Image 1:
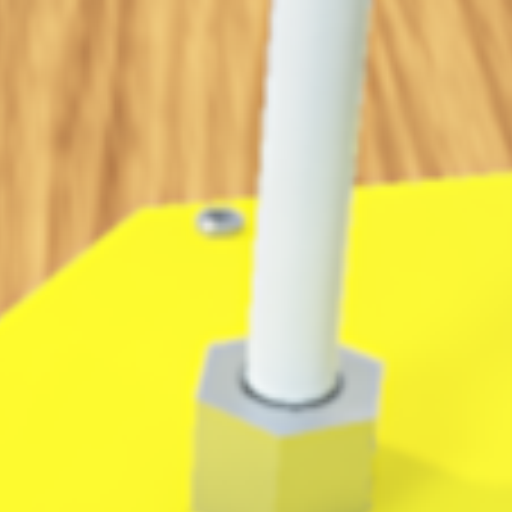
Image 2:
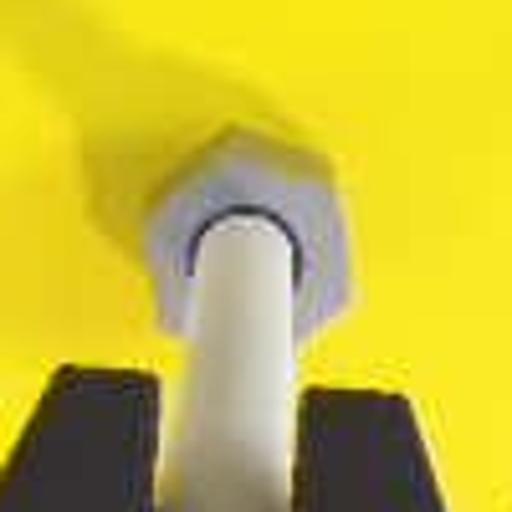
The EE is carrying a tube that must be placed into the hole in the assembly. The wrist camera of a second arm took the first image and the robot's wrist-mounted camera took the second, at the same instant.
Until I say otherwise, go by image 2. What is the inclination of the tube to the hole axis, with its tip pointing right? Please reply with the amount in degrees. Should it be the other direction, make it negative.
0
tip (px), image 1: (291, 378)
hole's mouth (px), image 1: (290, 379)
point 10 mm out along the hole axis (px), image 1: (298, 279)
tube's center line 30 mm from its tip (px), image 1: (317, 60)
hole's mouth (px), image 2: (244, 261)
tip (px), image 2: (244, 260)
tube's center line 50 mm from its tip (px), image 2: (227, 446)
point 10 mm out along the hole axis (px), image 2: (241, 292)
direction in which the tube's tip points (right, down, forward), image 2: [0.11, -0.19, 0.98]
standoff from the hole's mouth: 0.2 mm
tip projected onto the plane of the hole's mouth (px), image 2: (244, 260)
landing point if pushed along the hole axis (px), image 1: (291, 380)

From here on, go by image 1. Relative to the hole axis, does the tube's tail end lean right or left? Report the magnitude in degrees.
0°
